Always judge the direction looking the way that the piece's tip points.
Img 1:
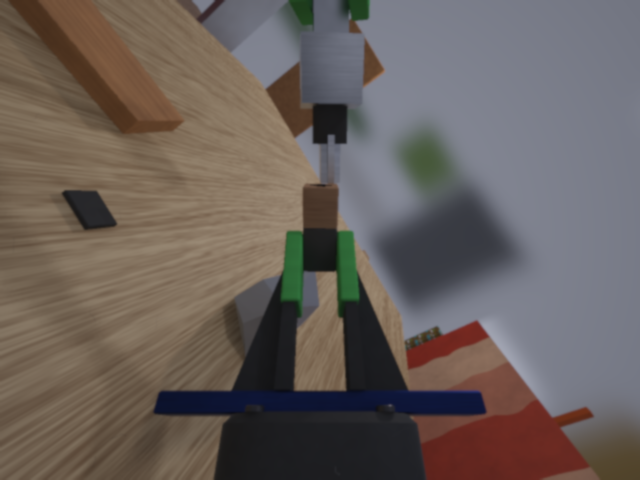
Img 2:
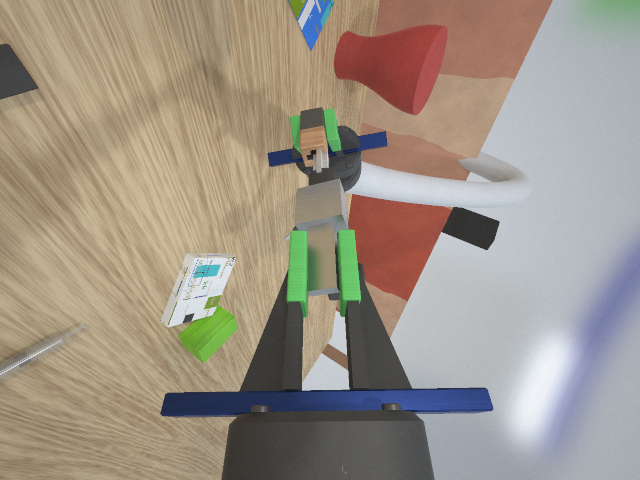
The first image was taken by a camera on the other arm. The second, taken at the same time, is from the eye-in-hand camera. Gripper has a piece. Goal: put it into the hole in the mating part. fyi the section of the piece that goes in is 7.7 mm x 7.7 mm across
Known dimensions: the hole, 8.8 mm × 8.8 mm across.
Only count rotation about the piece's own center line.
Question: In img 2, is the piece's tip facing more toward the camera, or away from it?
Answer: Away
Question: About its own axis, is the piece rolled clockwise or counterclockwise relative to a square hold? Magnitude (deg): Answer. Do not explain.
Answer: 17 degrees counterclockwise
